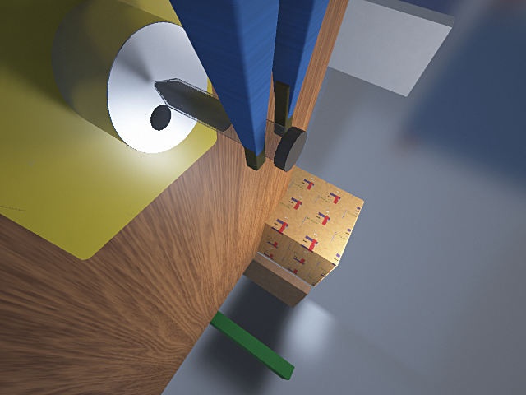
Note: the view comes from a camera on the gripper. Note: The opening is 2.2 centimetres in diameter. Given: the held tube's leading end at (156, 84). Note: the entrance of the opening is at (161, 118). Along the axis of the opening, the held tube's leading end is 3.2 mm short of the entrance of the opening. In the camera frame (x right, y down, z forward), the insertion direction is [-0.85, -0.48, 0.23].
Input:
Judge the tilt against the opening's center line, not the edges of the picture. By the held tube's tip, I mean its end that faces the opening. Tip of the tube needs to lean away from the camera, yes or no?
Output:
No
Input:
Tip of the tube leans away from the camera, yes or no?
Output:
Yes
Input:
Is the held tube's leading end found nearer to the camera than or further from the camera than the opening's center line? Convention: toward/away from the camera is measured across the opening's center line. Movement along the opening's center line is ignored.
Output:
Nearer
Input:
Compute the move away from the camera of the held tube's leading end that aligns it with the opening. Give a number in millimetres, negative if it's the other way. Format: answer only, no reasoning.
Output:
20.0
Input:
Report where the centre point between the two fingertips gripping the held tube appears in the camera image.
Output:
(269, 146)
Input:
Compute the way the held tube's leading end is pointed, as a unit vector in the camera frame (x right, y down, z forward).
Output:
[-0.83, -0.48, 0.28]
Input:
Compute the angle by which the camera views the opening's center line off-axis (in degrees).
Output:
49 degrees
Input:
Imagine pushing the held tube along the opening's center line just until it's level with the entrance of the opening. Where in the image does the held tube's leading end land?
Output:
(153, 83)
